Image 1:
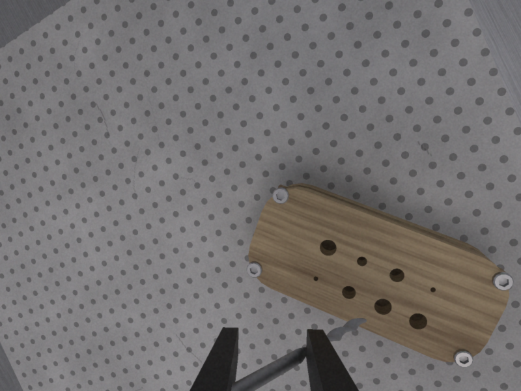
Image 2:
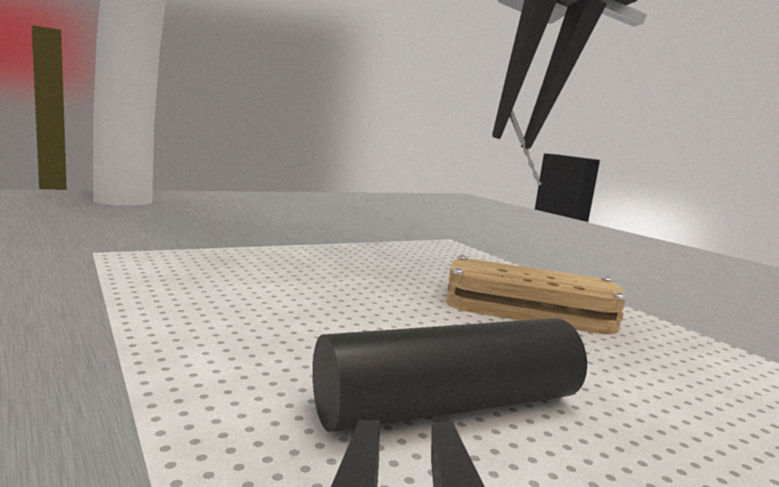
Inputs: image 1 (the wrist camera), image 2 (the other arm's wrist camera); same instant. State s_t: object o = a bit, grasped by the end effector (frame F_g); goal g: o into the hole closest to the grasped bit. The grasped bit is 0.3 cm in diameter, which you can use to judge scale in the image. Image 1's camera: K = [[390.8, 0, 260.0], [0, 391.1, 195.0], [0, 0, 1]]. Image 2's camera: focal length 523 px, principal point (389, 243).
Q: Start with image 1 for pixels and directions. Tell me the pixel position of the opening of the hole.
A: (362, 261)

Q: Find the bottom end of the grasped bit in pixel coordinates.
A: (361, 320)

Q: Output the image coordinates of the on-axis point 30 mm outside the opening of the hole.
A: (363, 289)

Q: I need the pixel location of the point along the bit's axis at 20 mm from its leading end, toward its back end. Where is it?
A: (317, 345)

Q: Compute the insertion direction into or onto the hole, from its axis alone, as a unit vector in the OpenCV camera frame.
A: [0.23, -0.14, 0.96]

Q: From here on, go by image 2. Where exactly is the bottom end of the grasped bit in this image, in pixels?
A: (539, 184)

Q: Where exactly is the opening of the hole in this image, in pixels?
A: (526, 274)

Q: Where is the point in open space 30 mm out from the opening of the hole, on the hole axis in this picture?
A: (534, 225)

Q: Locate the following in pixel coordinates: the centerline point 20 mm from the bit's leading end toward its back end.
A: (527, 153)

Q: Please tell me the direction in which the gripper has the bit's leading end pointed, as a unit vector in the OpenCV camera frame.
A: [0.42, 0.88, 0.23]

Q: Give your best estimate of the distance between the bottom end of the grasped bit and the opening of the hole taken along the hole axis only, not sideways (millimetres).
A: 54.1 mm

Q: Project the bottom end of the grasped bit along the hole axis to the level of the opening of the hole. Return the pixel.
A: (524, 273)

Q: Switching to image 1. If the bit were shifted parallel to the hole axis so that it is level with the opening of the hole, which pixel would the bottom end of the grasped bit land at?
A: (359, 260)

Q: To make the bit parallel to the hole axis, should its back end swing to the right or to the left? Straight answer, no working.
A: Right

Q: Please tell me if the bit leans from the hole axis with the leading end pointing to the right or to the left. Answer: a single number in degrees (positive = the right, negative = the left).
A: 31

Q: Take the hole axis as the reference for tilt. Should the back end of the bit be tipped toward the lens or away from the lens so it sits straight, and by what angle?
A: Away from the lens, 5°

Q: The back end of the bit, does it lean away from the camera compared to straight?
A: No

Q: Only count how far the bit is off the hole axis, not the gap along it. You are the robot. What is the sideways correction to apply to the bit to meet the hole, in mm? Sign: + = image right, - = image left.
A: +0.9 mm

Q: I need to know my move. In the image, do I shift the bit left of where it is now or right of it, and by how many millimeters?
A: Right of it, 0.9 mm
